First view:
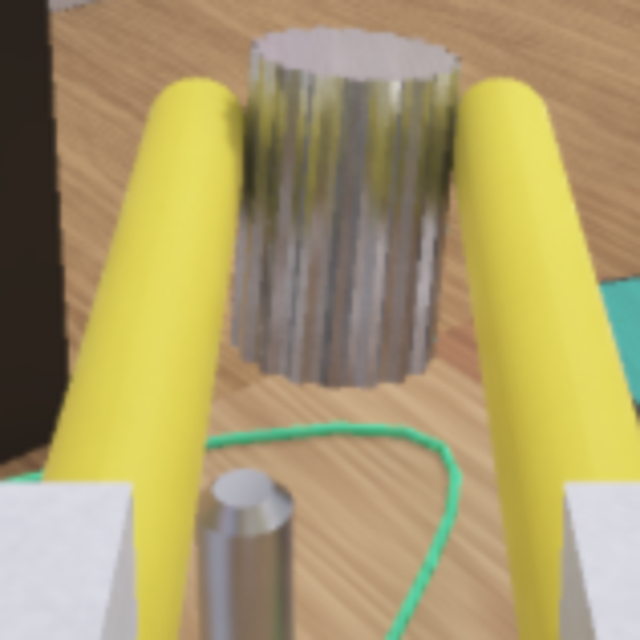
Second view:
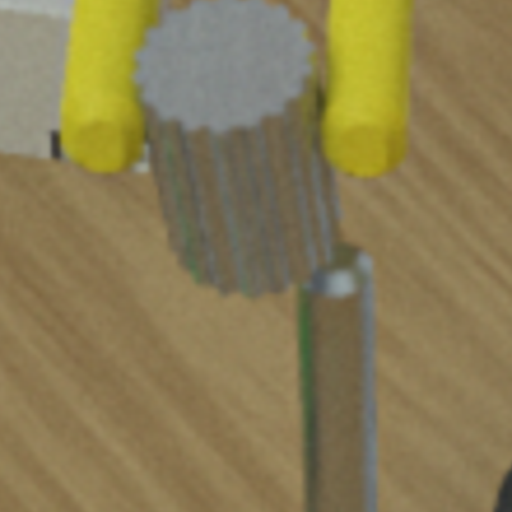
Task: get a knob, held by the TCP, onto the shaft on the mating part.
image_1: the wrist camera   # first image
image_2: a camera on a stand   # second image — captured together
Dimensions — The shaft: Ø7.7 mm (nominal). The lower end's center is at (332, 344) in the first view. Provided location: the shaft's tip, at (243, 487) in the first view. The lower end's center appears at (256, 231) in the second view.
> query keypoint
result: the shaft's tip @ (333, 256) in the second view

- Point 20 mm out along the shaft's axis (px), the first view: (238, 254)
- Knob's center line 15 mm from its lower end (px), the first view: (347, 160)
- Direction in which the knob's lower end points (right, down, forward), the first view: [-0.08, 0.98, 0.15]
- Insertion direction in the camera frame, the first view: [0.00, 0.96, 0.29]
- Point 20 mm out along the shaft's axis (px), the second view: (328, 98)
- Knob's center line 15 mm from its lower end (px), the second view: (236, 125)
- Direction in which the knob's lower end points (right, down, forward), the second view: [0.08, 0.53, 0.84]
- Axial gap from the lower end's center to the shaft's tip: 9 mm
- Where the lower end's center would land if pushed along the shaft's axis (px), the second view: (259, 299)
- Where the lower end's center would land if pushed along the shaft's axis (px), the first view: (332, 440)
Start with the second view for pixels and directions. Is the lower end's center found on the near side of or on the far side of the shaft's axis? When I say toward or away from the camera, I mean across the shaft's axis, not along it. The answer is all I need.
Near side
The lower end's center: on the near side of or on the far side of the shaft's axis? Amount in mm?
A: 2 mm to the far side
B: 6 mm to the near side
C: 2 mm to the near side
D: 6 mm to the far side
B
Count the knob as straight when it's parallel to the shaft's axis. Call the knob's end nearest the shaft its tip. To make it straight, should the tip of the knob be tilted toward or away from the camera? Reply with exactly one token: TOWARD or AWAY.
TOWARD
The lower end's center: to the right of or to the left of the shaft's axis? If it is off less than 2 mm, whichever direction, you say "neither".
Left
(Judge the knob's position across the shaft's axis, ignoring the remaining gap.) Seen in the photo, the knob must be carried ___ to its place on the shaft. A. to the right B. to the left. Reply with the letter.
A
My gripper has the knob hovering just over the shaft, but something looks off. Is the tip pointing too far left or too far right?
Too far right.
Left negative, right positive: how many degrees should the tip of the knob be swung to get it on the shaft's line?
-5°
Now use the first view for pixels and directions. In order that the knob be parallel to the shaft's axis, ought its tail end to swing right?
No
